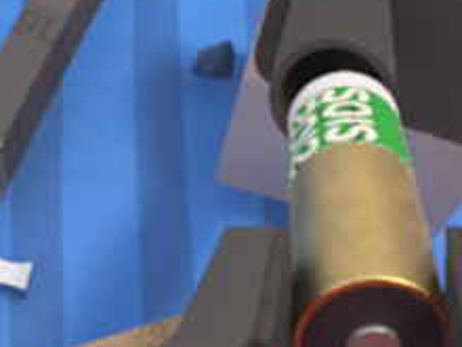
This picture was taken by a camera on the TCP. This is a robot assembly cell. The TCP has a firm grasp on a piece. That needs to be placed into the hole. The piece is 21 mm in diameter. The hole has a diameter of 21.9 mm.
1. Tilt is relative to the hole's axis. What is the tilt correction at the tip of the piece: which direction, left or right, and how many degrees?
Right, 4°

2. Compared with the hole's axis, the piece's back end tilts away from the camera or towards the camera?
Away
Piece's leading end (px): (343, 123)
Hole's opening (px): (333, 98)
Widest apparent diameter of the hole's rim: 107 px
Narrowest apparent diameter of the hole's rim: 99 px
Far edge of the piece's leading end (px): (339, 172)
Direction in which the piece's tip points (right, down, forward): [-0.07, -0.53, 0.85]
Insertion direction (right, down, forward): [0.00, -0.49, 0.87]
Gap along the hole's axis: 13.5 mm
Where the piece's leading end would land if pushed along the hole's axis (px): (344, 98)
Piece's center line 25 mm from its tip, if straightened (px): (340, 179)
